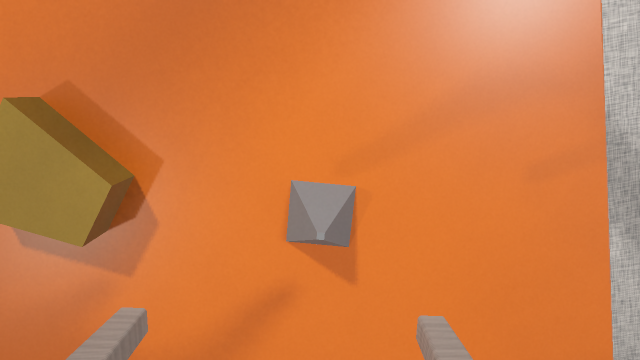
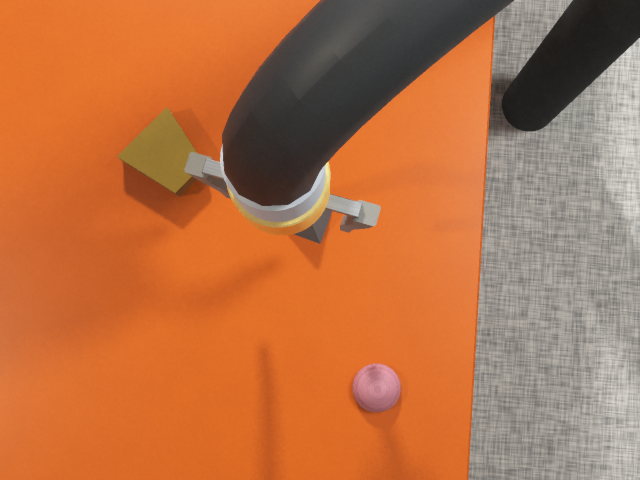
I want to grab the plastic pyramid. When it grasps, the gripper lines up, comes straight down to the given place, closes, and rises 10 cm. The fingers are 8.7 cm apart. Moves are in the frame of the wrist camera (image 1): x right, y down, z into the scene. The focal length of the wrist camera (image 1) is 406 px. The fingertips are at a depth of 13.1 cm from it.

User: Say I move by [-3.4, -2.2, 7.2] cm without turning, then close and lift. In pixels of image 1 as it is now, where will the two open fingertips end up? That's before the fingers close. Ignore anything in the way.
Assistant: [141, 226] and [315, 231]

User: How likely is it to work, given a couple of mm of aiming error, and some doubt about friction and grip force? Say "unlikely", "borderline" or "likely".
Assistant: unlikely

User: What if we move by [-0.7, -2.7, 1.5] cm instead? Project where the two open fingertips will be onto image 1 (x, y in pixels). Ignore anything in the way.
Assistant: [146, 232] and [388, 238]

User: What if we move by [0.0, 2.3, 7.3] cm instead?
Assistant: [209, 315] and [382, 320]

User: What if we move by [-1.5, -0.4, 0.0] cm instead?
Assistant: [100, 308] and [369, 316]

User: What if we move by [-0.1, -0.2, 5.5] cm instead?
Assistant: [197, 275] and [387, 280]

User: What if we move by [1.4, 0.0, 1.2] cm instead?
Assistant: [202, 308] and [448, 315]

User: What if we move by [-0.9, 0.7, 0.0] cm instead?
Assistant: [118, 342] and [388, 350]

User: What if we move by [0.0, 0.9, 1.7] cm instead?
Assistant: [167, 330] and [405, 337]
